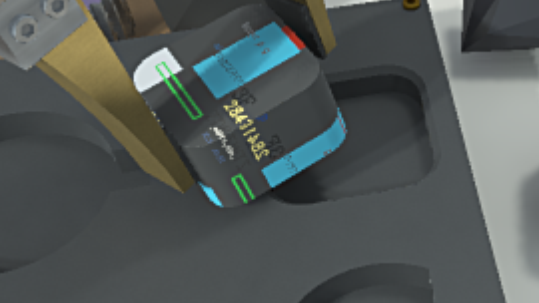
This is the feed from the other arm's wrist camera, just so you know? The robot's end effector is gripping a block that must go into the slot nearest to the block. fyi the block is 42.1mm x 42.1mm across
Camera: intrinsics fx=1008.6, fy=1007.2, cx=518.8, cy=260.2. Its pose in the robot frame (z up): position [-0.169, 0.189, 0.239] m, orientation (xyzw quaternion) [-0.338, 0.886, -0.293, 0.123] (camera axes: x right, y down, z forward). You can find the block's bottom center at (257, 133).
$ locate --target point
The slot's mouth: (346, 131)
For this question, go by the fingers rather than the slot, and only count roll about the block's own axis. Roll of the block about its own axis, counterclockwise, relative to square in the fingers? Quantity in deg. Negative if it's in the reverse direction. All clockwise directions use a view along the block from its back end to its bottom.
-20
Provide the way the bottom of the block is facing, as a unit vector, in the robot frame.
[-0.07, -0.11, -0.99]
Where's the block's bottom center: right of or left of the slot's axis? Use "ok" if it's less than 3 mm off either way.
left
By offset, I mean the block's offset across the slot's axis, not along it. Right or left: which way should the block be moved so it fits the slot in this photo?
right
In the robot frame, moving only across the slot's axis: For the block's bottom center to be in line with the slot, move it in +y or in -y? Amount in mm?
-y, 20.0 mm
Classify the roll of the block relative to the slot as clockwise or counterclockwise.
counterclockwise
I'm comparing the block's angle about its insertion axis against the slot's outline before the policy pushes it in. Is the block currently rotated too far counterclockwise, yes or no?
Yes.
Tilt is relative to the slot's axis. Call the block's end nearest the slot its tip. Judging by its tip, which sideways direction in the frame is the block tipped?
Right
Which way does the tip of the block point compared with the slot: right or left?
Right
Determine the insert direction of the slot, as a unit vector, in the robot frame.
[0.00, 0.00, -1.00]
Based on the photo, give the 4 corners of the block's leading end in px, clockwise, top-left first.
(163, 130), (288, 59), (356, 137), (222, 217)
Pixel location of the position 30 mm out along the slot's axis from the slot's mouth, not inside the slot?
(328, 51)
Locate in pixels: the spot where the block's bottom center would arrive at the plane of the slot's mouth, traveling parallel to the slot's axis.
(261, 146)
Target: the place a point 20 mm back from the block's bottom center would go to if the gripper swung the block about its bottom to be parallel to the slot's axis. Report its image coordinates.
(240, 81)
